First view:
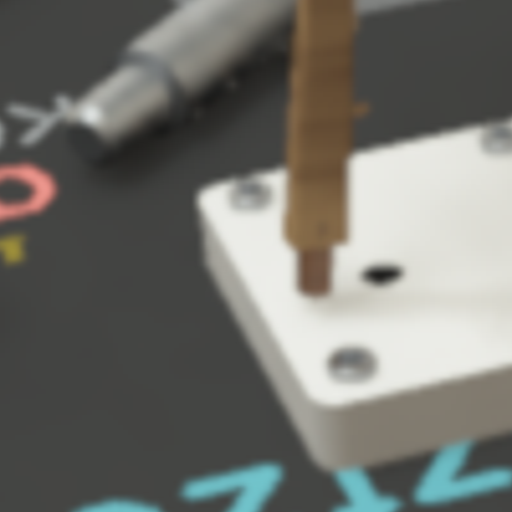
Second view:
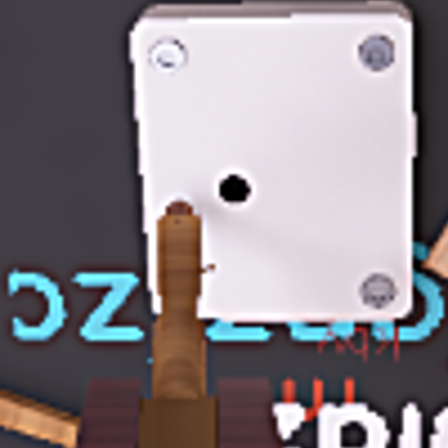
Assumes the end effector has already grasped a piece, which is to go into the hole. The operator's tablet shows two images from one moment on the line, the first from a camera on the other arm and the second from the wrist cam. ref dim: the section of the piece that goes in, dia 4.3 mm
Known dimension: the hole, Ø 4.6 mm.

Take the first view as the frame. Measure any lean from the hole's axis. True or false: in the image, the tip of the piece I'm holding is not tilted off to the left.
False
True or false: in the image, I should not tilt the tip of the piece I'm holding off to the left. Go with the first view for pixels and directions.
True
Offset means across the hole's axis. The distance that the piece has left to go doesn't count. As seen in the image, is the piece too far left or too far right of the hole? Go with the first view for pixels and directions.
Too far left
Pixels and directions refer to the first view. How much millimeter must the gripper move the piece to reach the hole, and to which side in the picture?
8 mm to the right
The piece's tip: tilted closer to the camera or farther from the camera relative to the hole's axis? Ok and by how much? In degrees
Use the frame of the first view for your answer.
Closer, 2 degrees
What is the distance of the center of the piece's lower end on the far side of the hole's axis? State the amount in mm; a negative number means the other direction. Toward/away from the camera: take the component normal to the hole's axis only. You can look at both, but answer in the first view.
-5
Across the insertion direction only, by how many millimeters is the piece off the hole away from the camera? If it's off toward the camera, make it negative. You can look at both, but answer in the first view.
-5 mm
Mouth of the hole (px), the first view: (382, 274)
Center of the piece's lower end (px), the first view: (313, 289)
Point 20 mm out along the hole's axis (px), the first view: (369, 113)
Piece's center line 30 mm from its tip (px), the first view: (325, 34)
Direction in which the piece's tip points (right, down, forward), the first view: [-0.03, 0.85, 0.53]
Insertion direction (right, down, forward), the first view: [0.10, 0.83, 0.55]
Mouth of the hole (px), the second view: (234, 189)
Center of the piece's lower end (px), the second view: (179, 211)
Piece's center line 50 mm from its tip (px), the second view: (179, 372)
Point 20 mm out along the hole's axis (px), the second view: (221, 243)
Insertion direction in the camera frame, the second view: [0.13, -0.41, 0.90]
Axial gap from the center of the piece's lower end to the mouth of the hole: 2 mm
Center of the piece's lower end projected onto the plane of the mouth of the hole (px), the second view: (180, 206)
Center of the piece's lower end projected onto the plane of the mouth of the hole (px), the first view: (314, 303)
